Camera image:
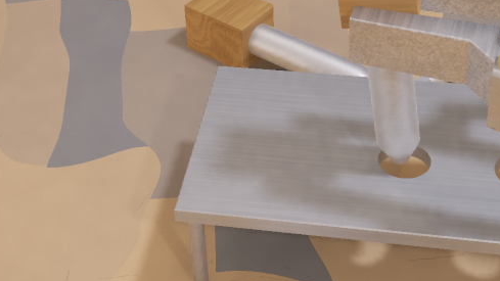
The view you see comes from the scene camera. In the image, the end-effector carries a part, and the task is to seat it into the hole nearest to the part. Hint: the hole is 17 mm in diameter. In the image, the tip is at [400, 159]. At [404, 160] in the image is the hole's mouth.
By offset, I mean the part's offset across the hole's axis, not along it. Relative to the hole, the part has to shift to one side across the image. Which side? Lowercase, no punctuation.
right
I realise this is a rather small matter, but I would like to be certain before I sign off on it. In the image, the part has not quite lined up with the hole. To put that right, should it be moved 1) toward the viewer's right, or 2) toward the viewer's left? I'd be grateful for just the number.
1
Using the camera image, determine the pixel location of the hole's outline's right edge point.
[431, 162]
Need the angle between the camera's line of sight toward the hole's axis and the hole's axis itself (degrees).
48
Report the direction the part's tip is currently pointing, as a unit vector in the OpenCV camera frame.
[0.20, 0.82, 0.54]
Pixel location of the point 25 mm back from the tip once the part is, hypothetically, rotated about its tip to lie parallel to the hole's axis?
[403, 99]
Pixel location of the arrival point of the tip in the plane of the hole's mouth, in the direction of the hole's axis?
[400, 162]
